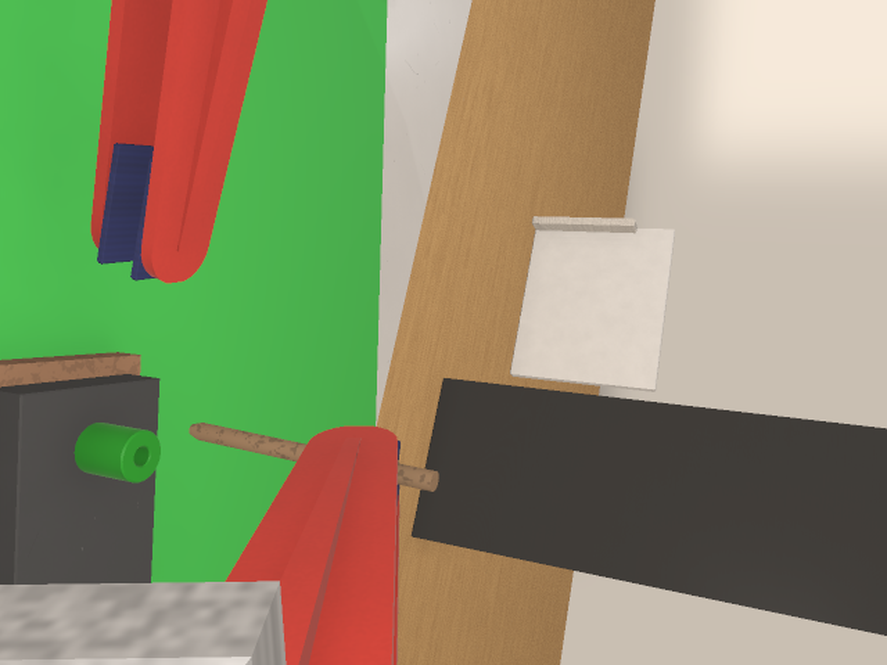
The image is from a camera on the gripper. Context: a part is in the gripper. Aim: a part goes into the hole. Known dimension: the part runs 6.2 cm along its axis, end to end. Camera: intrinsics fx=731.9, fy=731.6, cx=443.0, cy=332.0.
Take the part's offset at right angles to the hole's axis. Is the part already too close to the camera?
No

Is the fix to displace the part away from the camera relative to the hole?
No

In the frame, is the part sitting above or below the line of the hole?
Above

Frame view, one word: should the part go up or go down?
down

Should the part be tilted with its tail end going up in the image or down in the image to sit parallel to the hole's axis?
Up
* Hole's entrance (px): [142, 456]
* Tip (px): [192, 429]
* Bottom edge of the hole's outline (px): [139, 466]
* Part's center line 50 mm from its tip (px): [383, 470]
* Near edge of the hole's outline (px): [135, 455]
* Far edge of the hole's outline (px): [149, 457]
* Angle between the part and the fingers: 66.3 degrees
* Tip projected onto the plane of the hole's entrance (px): [157, 423]
